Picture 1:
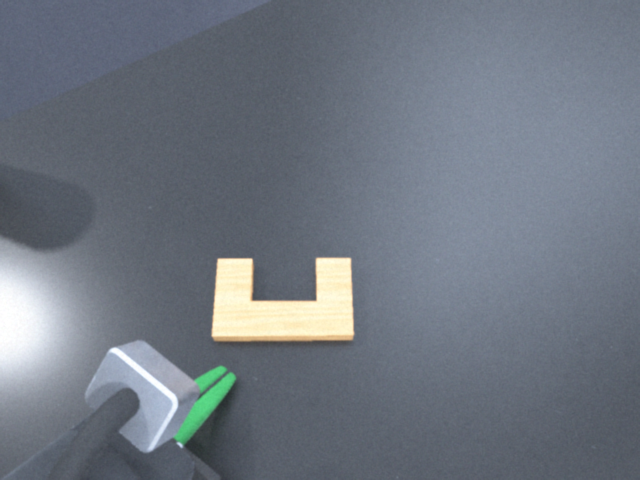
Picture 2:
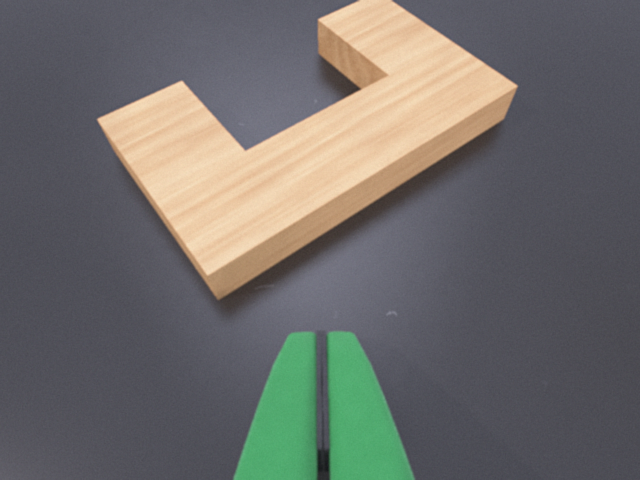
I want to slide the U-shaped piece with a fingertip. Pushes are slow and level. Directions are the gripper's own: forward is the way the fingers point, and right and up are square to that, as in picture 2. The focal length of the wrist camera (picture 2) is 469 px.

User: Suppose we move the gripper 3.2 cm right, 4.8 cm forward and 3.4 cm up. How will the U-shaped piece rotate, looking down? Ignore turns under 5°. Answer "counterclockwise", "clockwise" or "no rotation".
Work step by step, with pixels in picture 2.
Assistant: The push goes from [321, 339] to [436, 131].
In picture 2, it goes mostly up.
The center of mass is at [323, 128].
The push's line passes right of the center of mass.
Pushing up, right of the center of mass, turns it counterclockwise.
Answer: counterclockwise
